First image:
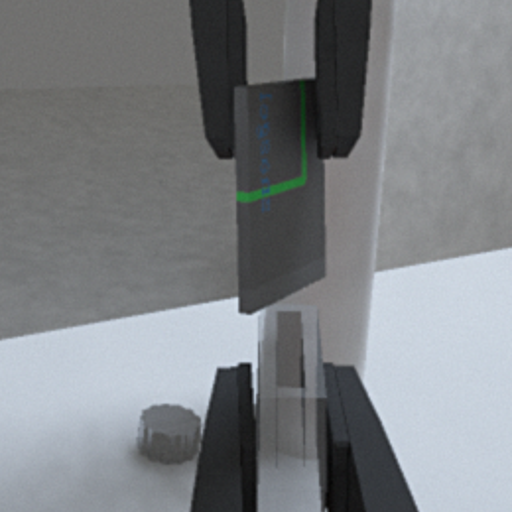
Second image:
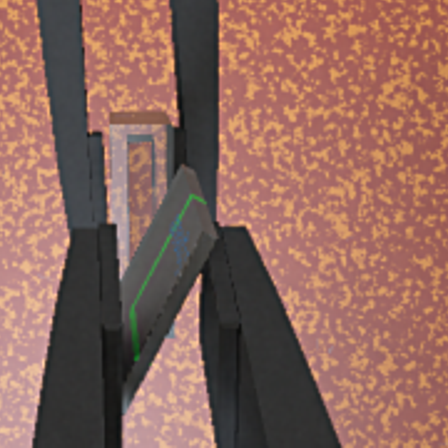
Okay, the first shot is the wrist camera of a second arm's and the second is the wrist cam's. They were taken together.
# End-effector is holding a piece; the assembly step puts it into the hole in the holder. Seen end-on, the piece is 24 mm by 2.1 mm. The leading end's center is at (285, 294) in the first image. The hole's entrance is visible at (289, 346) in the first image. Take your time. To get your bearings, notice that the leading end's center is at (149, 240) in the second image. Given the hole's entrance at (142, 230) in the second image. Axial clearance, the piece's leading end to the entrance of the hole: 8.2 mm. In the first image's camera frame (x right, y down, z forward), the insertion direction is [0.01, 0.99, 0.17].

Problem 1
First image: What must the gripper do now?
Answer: Swing the piece's tail end 7° to the near side, pivoting on its leading end. Twist it 28° counterclockwise, as seen from its tail end. Move the piece 1 mm right. Then push it straight in.
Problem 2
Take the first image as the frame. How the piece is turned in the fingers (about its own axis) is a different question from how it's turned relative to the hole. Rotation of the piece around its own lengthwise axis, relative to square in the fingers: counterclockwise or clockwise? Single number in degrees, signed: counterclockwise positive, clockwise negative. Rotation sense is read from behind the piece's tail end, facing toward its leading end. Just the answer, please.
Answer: -28
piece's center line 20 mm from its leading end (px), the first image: (282, 161)
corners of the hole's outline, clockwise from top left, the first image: (276, 310), (301, 311), (305, 387), (276, 387)
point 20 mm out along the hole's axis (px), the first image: (290, 219)
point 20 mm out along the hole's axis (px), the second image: (146, 256)
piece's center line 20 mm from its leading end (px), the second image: (157, 288)
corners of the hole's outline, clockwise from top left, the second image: (128, 142), (154, 142), (157, 319), (129, 320)
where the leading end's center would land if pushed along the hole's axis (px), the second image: (147, 230)
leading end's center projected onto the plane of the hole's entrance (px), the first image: (284, 345)
